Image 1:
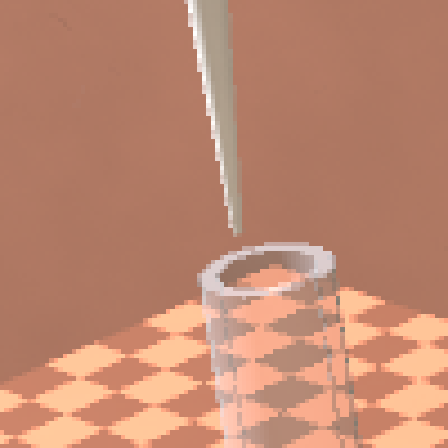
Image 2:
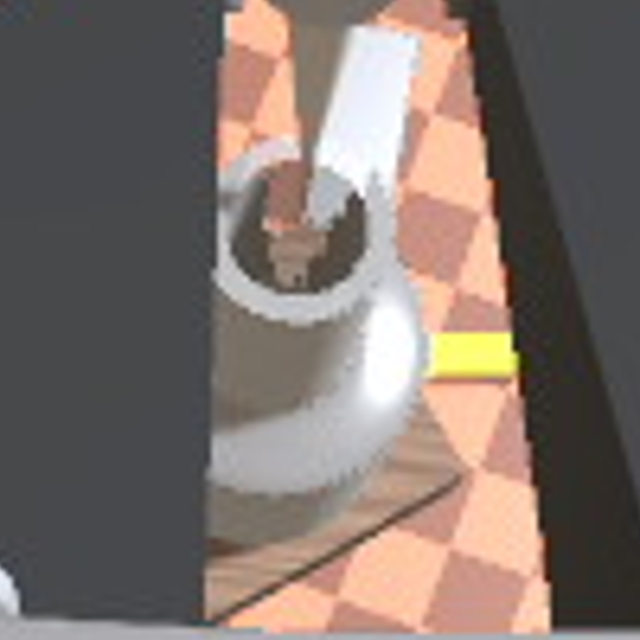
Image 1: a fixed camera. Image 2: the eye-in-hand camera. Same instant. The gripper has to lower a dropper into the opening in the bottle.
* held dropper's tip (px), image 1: (237, 232)
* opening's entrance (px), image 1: (266, 269)
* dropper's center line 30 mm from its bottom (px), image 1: (215, 58)
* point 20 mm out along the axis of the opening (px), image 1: (249, 155)
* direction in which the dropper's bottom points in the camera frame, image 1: [0.08, 0.94, 0.34]
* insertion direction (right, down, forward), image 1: [0.11, 0.94, 0.32]
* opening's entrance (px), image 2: (297, 227)
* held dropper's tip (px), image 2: (307, 155)
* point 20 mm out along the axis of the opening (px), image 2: (308, 175)
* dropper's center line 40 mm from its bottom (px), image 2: (322, 21)
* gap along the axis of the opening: 8.9 mm
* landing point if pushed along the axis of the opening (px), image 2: (302, 179)
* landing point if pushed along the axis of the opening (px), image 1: (245, 283)
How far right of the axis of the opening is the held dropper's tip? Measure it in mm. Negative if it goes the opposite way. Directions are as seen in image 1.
-3.7
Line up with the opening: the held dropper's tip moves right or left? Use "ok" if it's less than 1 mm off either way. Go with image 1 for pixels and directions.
right
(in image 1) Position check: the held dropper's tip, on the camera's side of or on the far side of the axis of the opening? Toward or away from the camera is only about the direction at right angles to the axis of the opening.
camera's side
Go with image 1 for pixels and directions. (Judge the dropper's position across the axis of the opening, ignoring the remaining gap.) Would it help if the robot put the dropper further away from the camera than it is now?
Yes
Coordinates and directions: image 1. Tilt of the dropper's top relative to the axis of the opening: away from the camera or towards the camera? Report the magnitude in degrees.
towards, 1 deg
